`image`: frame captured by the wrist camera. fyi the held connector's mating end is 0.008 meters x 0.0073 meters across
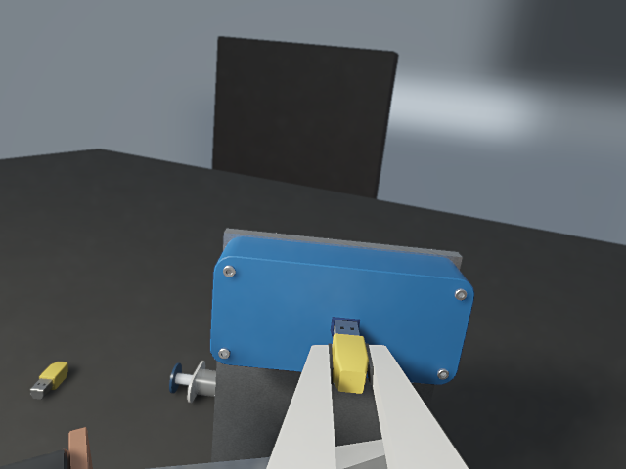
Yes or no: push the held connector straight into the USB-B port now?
Yes. It's lined up and straight, so slide it straight in.
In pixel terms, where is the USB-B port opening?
(344, 329)
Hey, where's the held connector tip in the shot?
(344, 329)
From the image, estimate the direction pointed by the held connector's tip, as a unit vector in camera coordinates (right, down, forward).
[0.00, -0.30, 0.95]
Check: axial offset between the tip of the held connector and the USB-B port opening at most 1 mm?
Yes
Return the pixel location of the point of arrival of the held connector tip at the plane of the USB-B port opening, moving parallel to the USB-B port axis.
(344, 329)
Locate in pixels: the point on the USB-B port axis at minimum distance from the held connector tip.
(344, 329)
